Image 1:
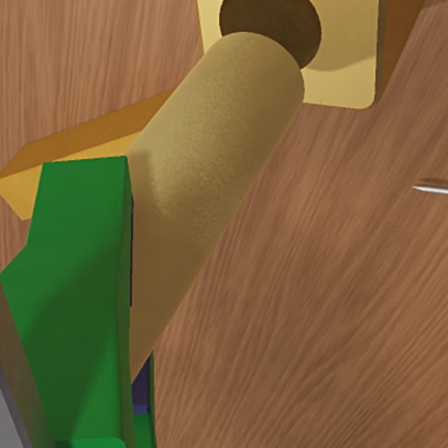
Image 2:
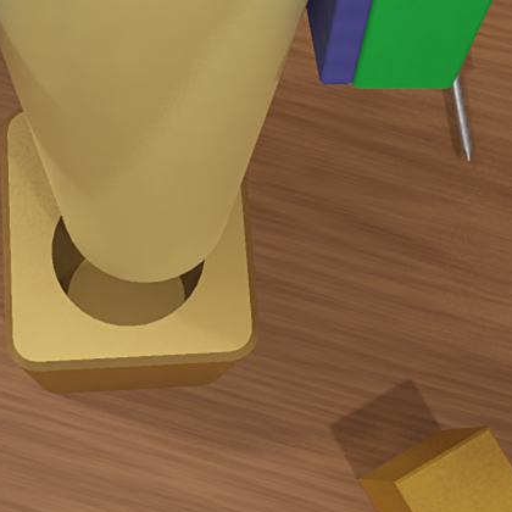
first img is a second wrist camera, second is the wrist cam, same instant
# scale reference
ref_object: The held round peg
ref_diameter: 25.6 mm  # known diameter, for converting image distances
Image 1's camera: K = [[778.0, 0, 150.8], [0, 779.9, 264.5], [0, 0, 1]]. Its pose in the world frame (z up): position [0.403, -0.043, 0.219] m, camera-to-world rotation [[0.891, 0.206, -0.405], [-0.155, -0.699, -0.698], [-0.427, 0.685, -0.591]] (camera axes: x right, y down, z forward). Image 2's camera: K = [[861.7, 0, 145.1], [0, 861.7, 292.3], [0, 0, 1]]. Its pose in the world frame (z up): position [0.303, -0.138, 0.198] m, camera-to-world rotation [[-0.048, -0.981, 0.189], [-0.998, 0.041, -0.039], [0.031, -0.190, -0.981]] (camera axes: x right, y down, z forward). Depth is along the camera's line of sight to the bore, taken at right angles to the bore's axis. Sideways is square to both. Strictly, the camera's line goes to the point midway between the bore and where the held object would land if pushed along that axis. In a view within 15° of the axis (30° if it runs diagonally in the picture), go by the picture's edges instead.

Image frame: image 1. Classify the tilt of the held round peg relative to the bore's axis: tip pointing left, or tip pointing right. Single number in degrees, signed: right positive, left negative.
2
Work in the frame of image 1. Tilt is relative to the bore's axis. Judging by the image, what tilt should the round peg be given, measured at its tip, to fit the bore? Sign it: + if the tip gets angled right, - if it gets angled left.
-2°
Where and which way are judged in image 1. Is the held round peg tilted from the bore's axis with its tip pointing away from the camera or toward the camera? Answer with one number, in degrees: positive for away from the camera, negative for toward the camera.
1
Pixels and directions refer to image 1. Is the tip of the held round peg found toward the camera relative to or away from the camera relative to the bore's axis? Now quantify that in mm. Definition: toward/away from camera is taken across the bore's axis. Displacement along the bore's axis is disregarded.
away, 0.6 mm
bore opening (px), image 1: (268, 28)
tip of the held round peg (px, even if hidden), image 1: (255, 78)
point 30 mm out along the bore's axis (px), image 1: (224, 95)
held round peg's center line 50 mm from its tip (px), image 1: (162, 209)
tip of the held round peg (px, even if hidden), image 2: (145, 203)
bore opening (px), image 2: (128, 250)
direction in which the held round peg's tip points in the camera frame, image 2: [0.00, 0.17, 0.98]
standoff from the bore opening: 18.1 mm
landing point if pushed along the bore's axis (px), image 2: (142, 233)
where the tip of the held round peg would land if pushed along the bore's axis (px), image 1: (280, 38)
